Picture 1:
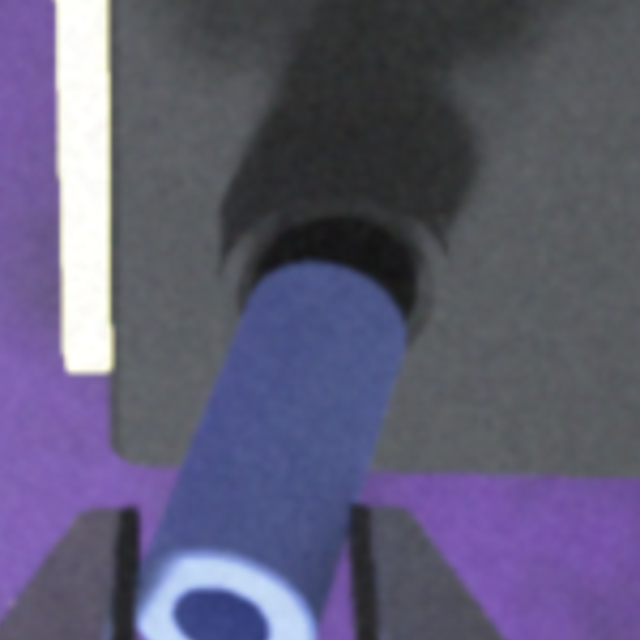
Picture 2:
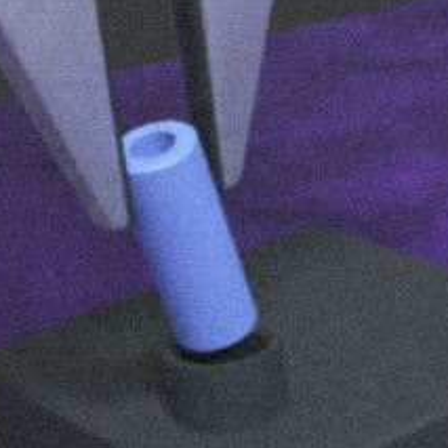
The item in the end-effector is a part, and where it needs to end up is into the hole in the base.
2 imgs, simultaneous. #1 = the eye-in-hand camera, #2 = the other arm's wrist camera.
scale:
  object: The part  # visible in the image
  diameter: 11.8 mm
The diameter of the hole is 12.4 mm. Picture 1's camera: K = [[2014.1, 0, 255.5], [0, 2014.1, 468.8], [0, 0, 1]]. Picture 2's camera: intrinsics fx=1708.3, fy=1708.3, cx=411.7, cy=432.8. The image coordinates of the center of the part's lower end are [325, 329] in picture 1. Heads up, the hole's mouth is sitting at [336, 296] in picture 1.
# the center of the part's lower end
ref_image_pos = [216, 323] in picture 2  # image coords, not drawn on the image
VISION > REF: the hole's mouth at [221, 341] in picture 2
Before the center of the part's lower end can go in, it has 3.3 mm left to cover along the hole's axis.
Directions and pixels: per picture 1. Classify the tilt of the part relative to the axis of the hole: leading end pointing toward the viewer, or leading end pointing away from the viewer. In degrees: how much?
3° toward
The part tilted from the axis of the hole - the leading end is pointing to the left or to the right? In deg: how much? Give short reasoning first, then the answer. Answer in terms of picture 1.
Leading end at [325, 329]
20 mm back along its center line: [258, 516]
If it were straight, that would be at [336, 506]
The difference has a component of 78.3 px to the left
At about 15.39 px/mm, that's 78.3 / 15.39 = 5.1 mm
Its rear end leans asin(5.1 / 20) = 15° that way, so its leading end points to the right
Final answer: 15° right
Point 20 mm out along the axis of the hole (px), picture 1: [347, 467]
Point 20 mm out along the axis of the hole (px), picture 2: [202, 208]
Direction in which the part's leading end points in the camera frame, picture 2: [0.20, 0.73, 0.65]
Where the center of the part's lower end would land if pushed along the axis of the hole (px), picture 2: [219, 345]
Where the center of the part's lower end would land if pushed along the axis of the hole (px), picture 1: [323, 303]
